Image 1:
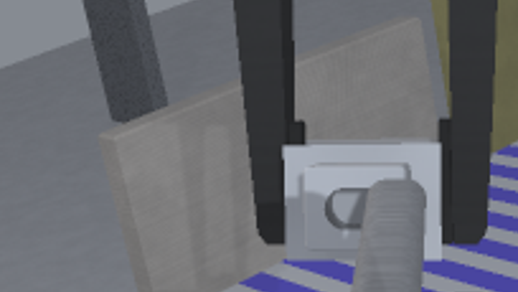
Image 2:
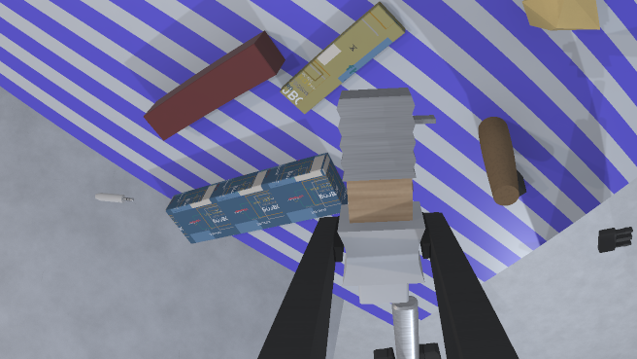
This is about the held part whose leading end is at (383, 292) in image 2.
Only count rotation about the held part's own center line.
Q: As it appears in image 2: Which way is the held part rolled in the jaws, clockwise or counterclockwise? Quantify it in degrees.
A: 0 deg
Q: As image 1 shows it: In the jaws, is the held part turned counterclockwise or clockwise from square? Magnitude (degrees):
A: 0 deg
